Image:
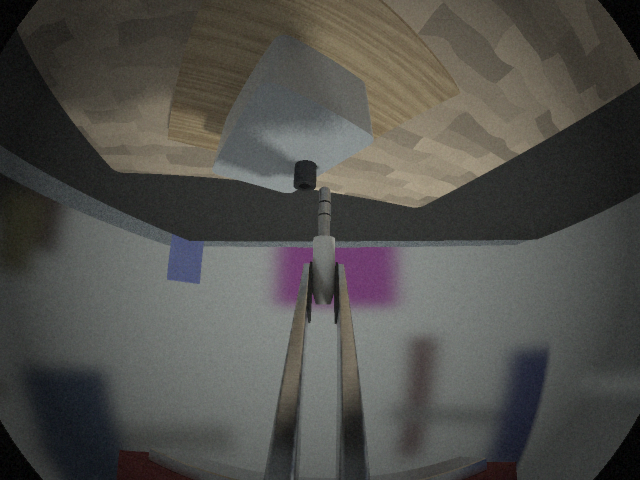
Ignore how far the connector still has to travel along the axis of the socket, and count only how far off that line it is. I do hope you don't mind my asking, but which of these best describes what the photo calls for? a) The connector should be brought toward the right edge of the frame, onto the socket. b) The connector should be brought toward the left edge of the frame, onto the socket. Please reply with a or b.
b

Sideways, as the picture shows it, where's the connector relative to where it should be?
Too far right

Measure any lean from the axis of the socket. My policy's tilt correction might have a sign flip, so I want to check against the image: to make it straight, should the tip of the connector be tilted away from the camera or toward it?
The tip should be tilted toward the camera.

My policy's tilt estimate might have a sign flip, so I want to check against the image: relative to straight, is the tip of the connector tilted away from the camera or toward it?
The tip is tilted away from the camera.
